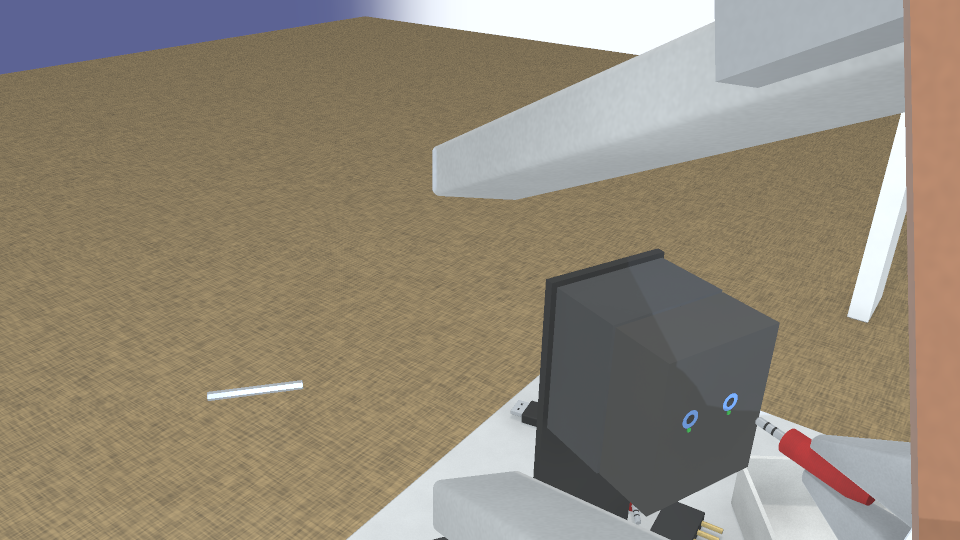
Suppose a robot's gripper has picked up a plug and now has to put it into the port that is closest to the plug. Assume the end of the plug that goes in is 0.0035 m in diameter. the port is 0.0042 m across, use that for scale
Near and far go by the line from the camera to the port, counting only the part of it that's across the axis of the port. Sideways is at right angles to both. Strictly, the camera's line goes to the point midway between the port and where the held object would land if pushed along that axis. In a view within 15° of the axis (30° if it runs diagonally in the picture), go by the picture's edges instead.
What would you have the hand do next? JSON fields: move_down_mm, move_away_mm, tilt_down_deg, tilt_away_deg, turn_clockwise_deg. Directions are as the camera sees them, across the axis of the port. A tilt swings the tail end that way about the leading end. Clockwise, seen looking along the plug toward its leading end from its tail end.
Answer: {"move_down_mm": 0.2, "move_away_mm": 0.1, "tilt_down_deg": 0, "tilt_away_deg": 0, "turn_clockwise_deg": 0}
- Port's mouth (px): [730, 402]
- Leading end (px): [757, 420]
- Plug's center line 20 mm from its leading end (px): [801, 449]
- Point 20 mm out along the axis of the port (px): [771, 429]
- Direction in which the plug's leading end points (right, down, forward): [-0.52, -0.39, 0.76]
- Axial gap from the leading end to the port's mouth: 13.5 mm
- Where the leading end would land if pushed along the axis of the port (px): [730, 401]
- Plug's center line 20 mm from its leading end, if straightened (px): [801, 449]
